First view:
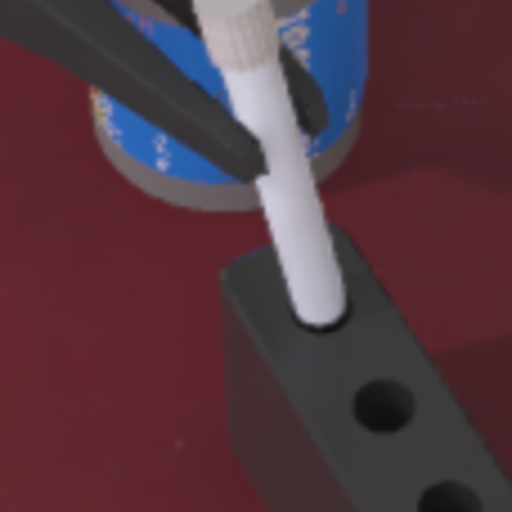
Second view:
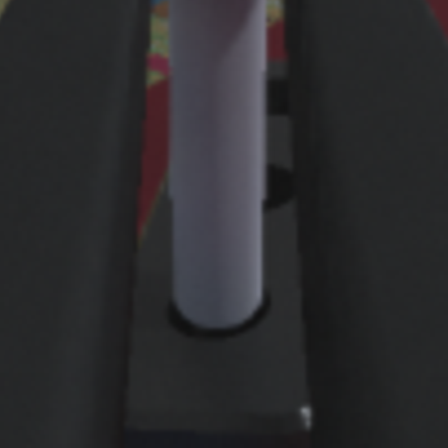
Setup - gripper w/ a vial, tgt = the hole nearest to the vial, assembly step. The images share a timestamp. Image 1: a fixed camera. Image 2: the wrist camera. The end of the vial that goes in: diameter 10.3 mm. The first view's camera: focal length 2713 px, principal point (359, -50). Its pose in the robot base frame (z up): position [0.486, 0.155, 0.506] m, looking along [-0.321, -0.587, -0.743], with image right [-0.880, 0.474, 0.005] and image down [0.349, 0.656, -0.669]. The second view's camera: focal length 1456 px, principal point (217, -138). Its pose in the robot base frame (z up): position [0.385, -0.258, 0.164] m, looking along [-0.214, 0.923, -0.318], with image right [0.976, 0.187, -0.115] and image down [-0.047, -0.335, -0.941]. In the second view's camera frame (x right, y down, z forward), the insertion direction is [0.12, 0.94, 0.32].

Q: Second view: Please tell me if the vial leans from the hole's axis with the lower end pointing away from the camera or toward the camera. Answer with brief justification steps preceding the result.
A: If it were straight, the vial would be seen about 55° from end-on
It's seen about 47° from end-on
Its rear end leans 55 - 47 = 8° toward the camera, so its lower end points away from the camera
Answer: away

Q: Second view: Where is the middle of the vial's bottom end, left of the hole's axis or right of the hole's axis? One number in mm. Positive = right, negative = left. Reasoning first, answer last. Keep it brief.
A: Lower end at (217, 299), hole at (218, 306)
Gap along the axis ≈ 0.9 mm
Pushed straight in, it lands at (218, 306)
Its miss has a component of 0.1 px left
Scale that way ≈ 8.48 px/mm
Offset = 0.1 / 8.48 = 0.0 mm
Answer: 0.0

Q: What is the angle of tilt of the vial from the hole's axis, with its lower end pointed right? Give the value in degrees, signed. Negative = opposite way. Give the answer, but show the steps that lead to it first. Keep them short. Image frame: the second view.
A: Lower end at (217, 299)
30 mm back along its center line: (217, 88)
If it were straight, that would be at (186, 71)
The difference has a component of 28.3 px right
At about 9.1 px/mm, that's 28.3 / 9.1 = 3.1 mm
Its rear end leans asin(3.1 / 30) = 6° that way, so its lower end points left
Answer: -6

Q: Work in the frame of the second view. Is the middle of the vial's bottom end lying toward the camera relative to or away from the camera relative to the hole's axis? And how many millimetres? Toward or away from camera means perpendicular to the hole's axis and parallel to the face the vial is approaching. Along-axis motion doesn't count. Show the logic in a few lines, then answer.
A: The second view: lower end at (217, 299), hole at (218, 306)
The first view: lower end at (321, 305), hole at (321, 308)
Let g be the gap along the axis, d the offset away from the second view's camera, and s the offset to the right in the second view
s ≈ 0.0 mm
In the second view it looks 0.8 mm out along the axis: 0.82 g + 0.58 d = 0.8
In the first view it looks 0.6 mm out along the axis: 0.57 g - 0.6 d - 0.56 s = 0.6
Solving: g = 1.0 mm, d = 0.0 mm
Answer: 0.0 mm
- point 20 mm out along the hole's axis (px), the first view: (321, 248)
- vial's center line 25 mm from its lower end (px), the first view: (298, 228)
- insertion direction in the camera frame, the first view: [-0.01, 0.67, 0.74]
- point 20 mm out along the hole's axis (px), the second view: (198, 157)
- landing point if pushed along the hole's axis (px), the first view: (321, 308)

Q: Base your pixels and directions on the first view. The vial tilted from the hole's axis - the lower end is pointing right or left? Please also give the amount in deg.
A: right, 10 degrees
